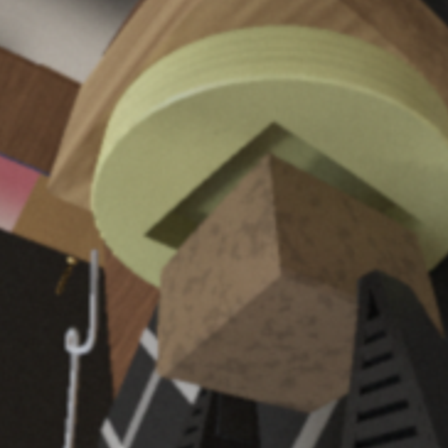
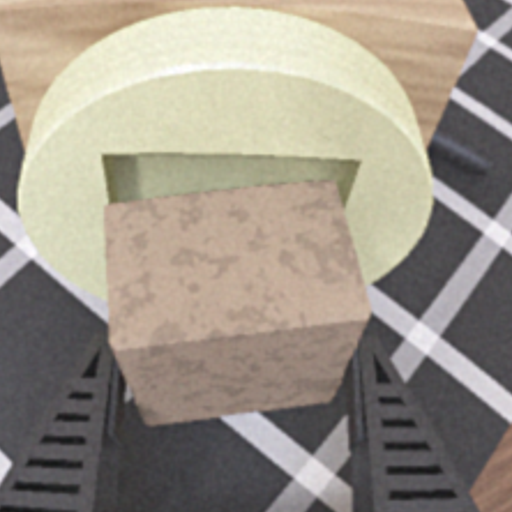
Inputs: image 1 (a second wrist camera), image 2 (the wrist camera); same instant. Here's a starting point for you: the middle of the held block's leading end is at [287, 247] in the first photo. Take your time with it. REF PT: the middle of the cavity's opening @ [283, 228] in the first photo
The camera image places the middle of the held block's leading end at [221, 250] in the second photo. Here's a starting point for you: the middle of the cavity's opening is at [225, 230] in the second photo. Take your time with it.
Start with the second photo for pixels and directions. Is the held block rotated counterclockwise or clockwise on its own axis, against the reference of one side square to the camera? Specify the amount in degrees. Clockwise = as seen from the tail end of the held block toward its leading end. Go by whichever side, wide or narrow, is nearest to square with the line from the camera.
4° clockwise
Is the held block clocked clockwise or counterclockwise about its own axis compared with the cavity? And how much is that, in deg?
4° counterclockwise
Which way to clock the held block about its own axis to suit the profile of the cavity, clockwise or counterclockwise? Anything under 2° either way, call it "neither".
clockwise
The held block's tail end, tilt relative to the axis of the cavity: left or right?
right
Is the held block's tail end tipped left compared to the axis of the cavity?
no
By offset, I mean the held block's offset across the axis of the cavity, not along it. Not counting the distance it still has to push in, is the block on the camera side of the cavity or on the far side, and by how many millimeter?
On the far side, 1.9 mm.
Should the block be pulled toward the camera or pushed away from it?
pulled
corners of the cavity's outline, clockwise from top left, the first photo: [142, 235], [273, 120], [428, 226], [290, 300]
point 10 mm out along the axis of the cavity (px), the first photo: [283, 262]
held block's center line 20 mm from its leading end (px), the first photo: [294, 316]
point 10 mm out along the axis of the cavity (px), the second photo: [226, 268]
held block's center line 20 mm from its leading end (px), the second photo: [234, 332]
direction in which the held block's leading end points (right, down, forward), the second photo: [-0.14, -0.91, 0.38]
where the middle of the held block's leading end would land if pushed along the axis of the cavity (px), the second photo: [221, 235]
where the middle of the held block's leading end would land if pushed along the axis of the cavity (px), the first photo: [287, 233]
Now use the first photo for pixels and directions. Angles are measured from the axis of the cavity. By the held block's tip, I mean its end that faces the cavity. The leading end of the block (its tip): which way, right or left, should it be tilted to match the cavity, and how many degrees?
Right, 4°
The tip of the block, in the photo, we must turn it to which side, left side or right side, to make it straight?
right
